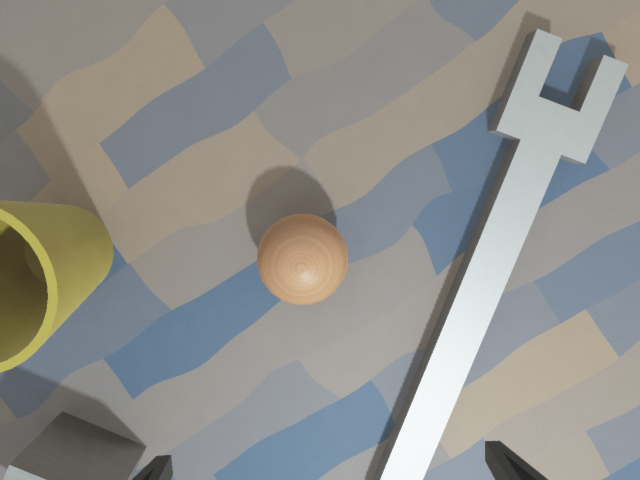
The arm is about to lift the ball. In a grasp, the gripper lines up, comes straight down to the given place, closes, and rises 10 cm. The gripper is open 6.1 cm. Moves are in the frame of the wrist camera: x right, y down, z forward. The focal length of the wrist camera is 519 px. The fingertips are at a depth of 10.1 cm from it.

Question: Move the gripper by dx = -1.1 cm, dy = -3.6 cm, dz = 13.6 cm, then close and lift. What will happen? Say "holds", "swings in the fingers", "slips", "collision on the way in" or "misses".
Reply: holds

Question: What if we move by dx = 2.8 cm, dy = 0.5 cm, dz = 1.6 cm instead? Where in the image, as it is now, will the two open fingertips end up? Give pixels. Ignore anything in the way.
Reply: [316, 457] and [585, 445]

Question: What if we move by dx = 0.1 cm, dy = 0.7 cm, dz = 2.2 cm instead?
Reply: [203, 454] and [459, 442]
